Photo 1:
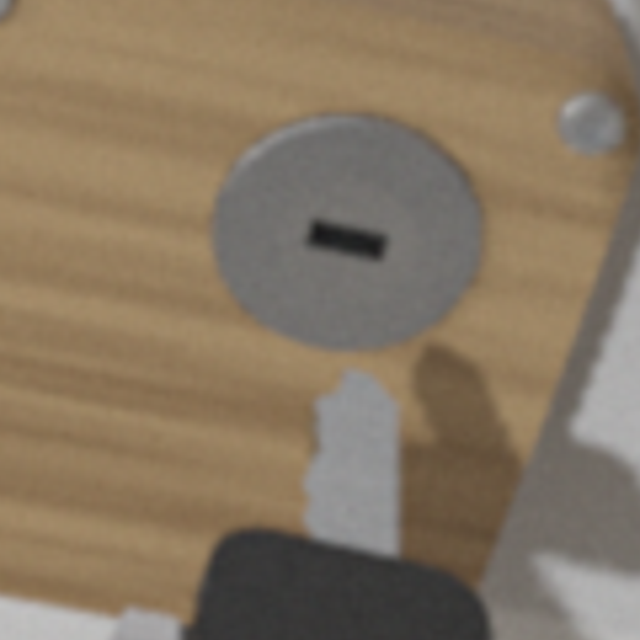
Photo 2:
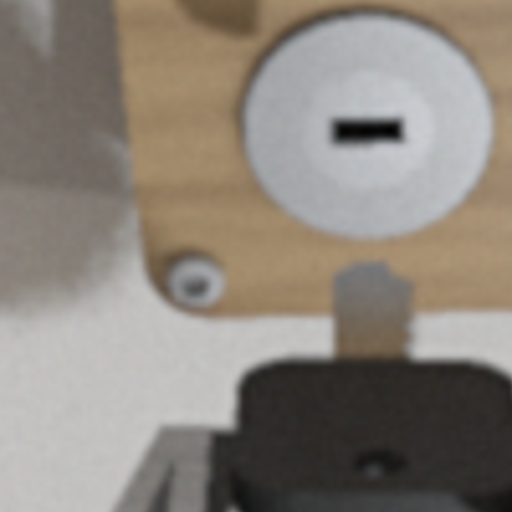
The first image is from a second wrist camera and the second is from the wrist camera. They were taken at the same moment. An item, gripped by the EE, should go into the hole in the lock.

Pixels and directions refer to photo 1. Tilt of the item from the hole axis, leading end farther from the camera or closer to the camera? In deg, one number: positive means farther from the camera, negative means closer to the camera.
-7
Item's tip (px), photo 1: [353, 383]
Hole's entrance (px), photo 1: [347, 240]
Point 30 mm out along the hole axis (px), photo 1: [351, 427]
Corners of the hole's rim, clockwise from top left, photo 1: [312, 218], [390, 235], [382, 262], [304, 245]
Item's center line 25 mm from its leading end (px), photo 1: [344, 605]
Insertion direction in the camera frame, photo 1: [0.10, -0.67, 0.73]
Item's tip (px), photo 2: [373, 273]
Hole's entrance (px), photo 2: [368, 130]
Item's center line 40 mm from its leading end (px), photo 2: [380, 498]
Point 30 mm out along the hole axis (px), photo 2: [373, 288]
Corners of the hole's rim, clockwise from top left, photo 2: [330, 118], [405, 116], [405, 143], [331, 145]
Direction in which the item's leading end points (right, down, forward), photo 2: [0.10, -0.48, 0.87]
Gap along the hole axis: 25.4 mm
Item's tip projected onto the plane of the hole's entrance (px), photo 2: [369, 142]
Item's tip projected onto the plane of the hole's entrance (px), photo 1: [350, 228]
